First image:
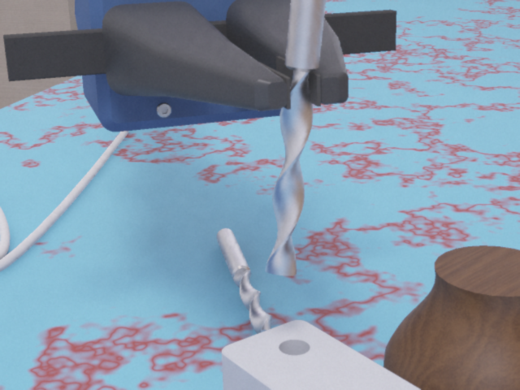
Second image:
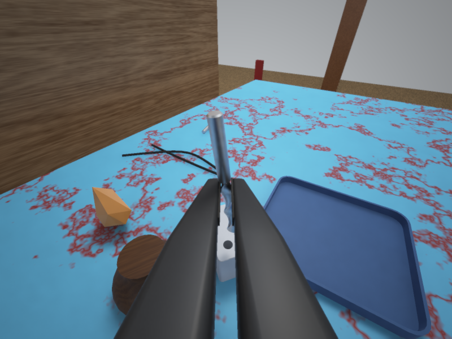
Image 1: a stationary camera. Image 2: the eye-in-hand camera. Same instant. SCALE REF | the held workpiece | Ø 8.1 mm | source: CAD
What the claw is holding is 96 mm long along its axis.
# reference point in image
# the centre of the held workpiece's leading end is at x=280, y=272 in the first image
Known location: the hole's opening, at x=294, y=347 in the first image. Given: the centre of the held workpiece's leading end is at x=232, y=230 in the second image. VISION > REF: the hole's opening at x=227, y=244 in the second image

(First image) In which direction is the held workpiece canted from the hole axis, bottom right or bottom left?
left
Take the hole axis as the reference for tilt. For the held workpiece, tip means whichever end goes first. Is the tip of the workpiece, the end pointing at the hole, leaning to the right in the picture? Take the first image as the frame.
No
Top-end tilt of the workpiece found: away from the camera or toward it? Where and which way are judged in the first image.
The top end is tilted 2° away from the camera.
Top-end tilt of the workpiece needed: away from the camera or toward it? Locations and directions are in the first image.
The top end needs tilting 2° toward the camera.
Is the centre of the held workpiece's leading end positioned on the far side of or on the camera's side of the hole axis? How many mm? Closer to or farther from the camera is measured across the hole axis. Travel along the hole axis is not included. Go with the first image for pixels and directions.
camera's side, 0.2 mm
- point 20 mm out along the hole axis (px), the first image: x=294, y=279
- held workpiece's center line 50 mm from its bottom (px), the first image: x=300, y=81
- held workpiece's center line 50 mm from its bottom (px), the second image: x=225, y=183
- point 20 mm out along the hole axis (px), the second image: x=228, y=231
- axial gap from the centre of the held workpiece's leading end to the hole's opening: 22.1 mm
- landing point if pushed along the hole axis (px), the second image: x=231, y=245
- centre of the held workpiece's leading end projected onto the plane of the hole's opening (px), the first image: x=281, y=347
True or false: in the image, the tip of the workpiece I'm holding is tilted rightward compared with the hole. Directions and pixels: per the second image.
True
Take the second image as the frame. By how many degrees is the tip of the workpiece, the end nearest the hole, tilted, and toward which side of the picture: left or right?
6° to the right
